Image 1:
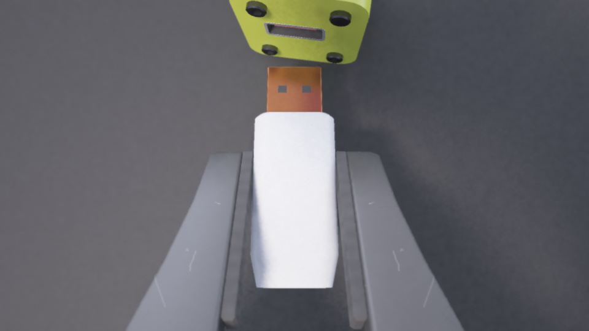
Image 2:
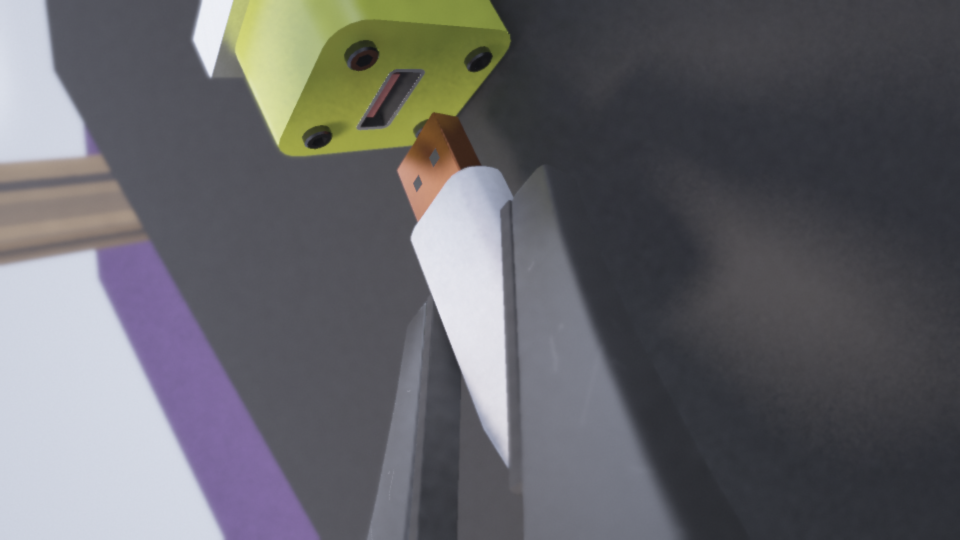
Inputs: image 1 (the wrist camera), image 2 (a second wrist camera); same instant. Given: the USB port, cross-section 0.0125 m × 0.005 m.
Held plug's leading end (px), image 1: x=294, y=71
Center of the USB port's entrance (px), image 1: x=294, y=31
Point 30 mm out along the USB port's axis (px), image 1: x=275, y=162
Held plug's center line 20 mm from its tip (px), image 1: x=294, y=154
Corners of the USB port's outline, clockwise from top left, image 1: x=266, y=23, x=322, y=29, x=322, y=39, x=269, y=33
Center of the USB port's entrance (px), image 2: x=389, y=100
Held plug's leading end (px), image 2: x=426, y=143
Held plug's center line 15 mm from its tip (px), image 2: x=461, y=223
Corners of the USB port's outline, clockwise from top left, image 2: x=393, y=71, x=422, y=72, x=385, y=125, x=359, y=127
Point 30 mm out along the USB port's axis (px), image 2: x=480, y=276
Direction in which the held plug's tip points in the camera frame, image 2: [-0.36, -0.82, 0.44]
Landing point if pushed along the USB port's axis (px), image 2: x=401, y=95
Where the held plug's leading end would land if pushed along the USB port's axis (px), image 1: x=299, y=35
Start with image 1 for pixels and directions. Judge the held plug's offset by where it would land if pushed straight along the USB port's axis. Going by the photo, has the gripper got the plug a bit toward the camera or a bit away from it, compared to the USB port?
A bit away from the camera, 2 mm.
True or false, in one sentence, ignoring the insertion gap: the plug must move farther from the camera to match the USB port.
False, it must not move farther from the camera.
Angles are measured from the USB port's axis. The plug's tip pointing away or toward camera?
away
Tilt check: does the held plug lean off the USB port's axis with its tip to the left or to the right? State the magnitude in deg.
7° left
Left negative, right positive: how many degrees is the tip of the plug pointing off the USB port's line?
-7°
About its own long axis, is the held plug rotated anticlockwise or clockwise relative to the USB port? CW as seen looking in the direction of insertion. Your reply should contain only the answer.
Clockwise
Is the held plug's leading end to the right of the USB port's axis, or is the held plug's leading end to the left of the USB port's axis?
Right
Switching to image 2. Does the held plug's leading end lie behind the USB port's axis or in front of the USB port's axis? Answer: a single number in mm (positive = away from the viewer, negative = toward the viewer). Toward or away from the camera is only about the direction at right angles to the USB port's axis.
0
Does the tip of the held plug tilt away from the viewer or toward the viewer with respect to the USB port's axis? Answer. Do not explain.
Away
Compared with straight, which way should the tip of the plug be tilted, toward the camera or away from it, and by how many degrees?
Toward the camera, 15°
